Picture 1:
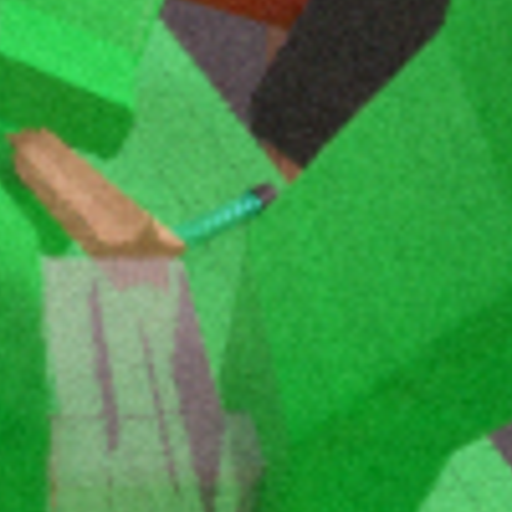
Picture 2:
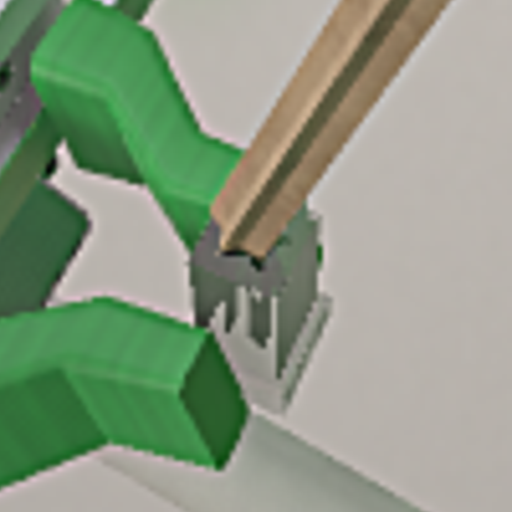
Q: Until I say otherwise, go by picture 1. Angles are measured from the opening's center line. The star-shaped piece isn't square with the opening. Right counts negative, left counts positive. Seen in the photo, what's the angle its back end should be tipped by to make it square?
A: -9°
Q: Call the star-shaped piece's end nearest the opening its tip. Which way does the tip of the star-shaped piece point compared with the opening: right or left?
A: Right
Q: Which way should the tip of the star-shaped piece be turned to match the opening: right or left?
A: Left
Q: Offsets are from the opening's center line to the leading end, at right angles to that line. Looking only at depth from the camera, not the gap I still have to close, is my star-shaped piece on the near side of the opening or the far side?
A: It's on the far side.
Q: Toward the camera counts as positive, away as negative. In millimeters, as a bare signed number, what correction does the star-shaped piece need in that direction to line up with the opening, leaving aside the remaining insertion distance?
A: 2.1
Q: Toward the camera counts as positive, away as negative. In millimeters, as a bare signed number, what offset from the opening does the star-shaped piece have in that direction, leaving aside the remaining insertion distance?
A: -2.1
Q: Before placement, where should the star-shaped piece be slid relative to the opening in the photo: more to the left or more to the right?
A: It should be slid more to the left.
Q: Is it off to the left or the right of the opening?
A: right
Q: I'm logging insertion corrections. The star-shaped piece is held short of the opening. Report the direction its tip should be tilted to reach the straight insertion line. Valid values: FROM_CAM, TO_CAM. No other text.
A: FROM_CAM
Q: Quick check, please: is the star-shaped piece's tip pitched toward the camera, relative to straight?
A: Yes
